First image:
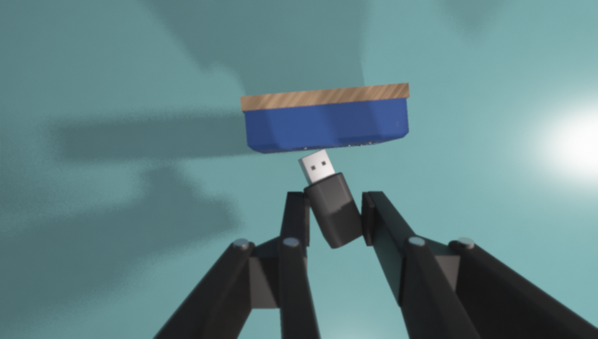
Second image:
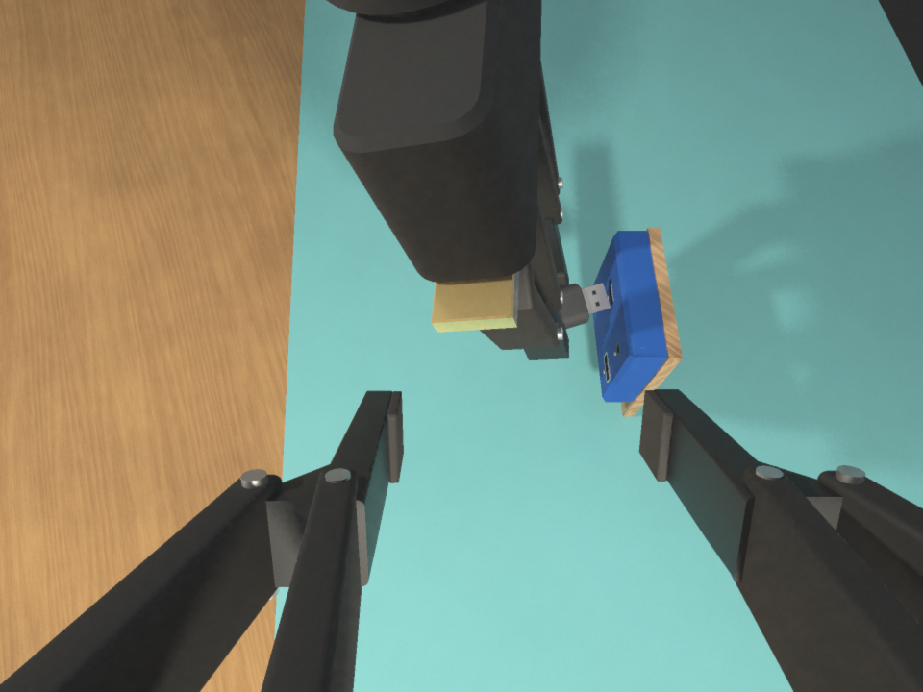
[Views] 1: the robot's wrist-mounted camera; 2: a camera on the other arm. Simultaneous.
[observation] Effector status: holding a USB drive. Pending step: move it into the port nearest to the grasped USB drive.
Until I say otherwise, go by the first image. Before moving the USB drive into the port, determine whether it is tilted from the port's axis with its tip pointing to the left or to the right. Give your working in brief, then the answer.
Tip at (311,154)
30 mm back along its center line: (339,218)
If it were straight, that would be at (317,224)
The difference has a component of 22.3 px to the right
At about 2.34 px/mm, that's 22.3 / 2.34 = 9.5 mm
Its tail end leans asin(9.5 / 30) = 18° that way, so its tip points to the left
Final answer: Left

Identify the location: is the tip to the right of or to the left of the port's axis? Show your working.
Tip at (311,154), port at (304,147)
Gap along the axis ≈ 3.0 mm
Pushed straight in, it lands at (310,147)
Its miss has a component of 5.9 px to the right
Scale that way ≈ 2.34 px/mm
Offset = 5.9 / 2.34 = 2.5 mm
Final answer: Right

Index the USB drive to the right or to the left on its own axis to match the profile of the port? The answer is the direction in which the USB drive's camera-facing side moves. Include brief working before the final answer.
Across its tip, its midline runs from (299,159) to (322,149)
Matched to the port, that would run from (298,159) to (324,148)
So it's rolled about 21° to the right
Final answer: Left

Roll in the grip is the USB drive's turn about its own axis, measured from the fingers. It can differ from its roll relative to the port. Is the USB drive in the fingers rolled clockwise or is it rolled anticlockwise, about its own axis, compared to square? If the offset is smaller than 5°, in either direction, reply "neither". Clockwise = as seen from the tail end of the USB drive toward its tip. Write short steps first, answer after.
Across its tip, its midline runs from (299,159) to (322,149)
Square in the fingers, that would run from (298,159) to (324,148)
So it's rolled about 21° clockwise
Final answer: Clockwise
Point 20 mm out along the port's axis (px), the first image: (308,194)
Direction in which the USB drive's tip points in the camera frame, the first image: [-0.40, -0.92, 0.00]
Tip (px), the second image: (605,295)
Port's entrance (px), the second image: (610,291)
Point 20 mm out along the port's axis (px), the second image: (567,291)
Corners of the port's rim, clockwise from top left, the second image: (610,276), (613,301), (611,306), (608,282)
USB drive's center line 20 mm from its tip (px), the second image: (565,307)
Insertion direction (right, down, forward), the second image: [1.00, 0.00, 0.02]
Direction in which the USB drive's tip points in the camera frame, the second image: [0.94, -0.28, 0.18]
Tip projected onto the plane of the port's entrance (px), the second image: (611,295)

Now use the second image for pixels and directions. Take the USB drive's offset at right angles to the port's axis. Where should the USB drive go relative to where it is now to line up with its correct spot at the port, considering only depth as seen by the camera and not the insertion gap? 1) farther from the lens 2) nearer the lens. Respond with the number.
1
